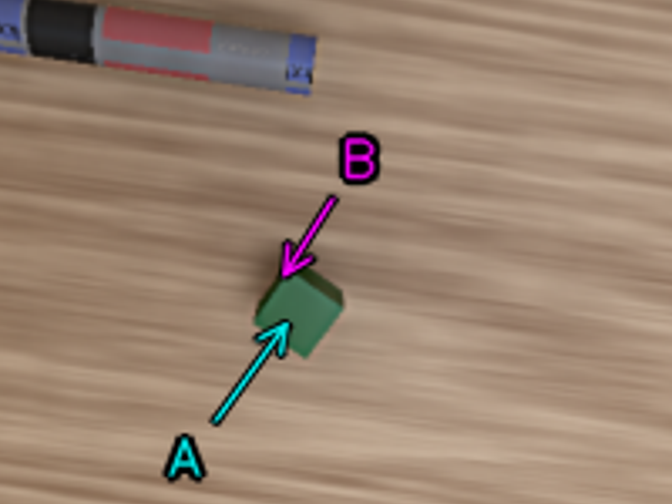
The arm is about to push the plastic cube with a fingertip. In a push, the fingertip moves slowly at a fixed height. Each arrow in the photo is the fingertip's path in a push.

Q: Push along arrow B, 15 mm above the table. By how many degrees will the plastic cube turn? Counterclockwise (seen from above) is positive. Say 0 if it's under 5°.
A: 38
